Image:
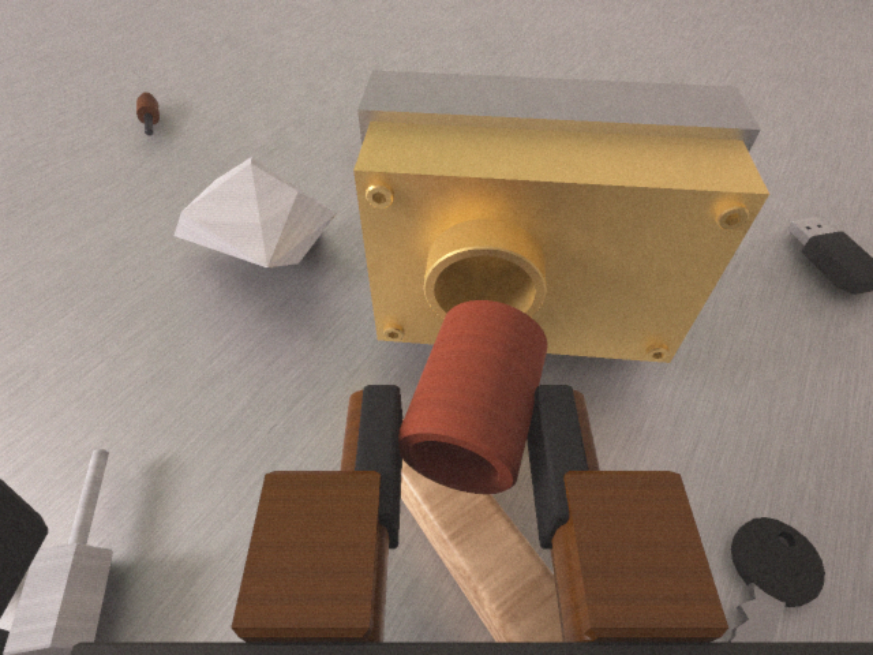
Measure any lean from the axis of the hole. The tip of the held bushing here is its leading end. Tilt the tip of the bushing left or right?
Left
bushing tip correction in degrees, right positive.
-12
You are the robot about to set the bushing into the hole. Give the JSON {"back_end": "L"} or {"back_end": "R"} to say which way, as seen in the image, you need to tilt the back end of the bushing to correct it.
{"back_end": "R"}
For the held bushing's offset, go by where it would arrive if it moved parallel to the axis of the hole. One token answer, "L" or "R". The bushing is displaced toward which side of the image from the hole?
R
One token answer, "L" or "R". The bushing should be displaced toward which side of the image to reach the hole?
L
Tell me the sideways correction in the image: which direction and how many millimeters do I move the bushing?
Left, 2.7 mm
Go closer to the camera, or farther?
Farther.
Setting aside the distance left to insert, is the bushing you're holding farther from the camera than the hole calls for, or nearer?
Nearer
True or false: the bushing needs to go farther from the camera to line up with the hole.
True
